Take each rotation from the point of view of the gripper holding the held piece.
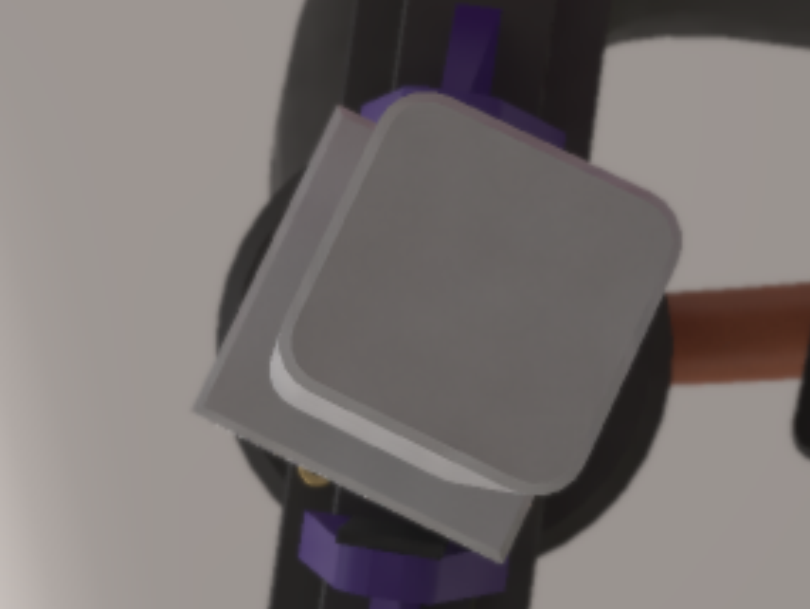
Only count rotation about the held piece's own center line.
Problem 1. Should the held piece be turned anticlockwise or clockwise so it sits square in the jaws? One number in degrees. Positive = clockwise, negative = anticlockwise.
+17
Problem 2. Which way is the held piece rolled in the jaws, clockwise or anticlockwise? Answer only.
anticlockwise
